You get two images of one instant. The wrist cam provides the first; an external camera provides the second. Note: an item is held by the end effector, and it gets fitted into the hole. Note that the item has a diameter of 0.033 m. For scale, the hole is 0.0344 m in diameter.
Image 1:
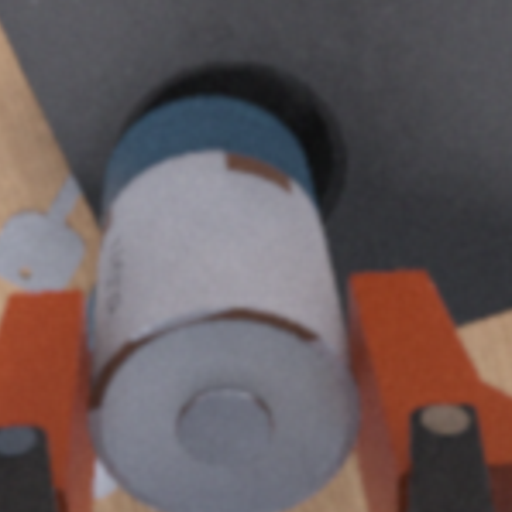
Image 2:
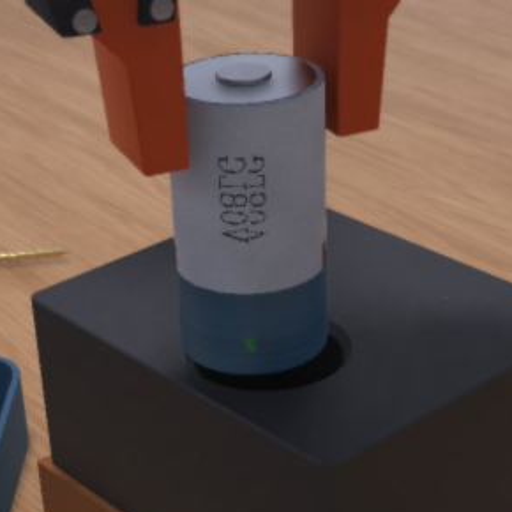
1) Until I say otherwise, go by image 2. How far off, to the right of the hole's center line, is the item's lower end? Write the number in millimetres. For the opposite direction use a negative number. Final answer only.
-3.1
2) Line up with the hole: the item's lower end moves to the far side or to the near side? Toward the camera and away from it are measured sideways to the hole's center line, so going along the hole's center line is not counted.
Far side
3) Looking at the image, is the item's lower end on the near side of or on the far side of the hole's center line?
Near side
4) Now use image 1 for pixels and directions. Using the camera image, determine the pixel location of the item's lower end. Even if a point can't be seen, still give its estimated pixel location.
(206, 190)
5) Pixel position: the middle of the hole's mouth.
(229, 170)
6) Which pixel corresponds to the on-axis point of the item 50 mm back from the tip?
(220, 370)
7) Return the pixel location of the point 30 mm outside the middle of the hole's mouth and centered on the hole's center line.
(240, 263)
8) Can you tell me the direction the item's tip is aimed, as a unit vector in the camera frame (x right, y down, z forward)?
[0.00, -0.51, 0.86]
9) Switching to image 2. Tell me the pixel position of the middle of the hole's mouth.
(268, 347)
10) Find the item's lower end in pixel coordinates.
(254, 338)
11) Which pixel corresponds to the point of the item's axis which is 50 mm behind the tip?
(245, 128)
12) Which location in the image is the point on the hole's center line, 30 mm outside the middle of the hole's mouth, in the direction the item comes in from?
(264, 228)
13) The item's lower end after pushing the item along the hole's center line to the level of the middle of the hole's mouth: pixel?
(254, 354)
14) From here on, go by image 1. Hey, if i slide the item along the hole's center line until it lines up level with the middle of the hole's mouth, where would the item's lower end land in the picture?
(205, 178)
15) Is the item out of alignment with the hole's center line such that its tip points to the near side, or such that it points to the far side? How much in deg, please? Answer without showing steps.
0 deg
